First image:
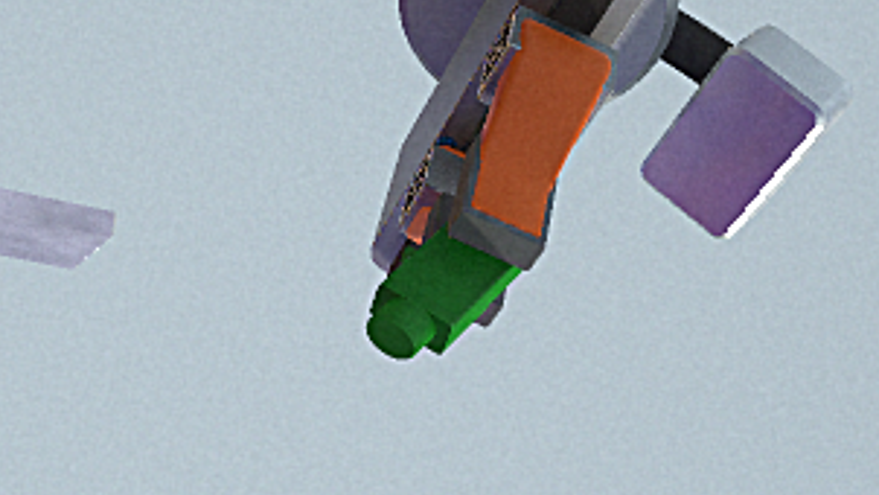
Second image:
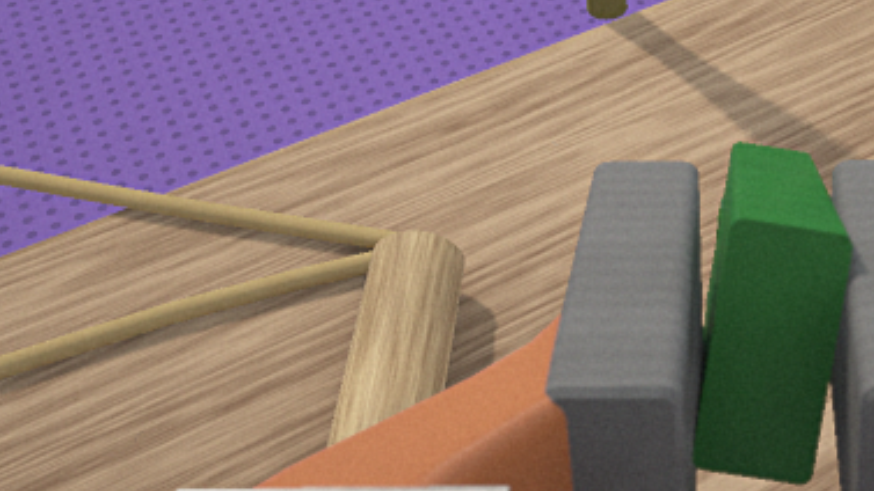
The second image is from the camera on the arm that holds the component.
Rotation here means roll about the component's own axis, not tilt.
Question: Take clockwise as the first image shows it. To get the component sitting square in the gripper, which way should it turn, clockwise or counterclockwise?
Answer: clockwise

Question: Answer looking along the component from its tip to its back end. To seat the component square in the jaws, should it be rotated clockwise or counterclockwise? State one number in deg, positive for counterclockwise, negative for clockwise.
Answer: -10

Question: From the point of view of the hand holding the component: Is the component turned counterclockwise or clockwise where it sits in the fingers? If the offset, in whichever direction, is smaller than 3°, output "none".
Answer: clockwise
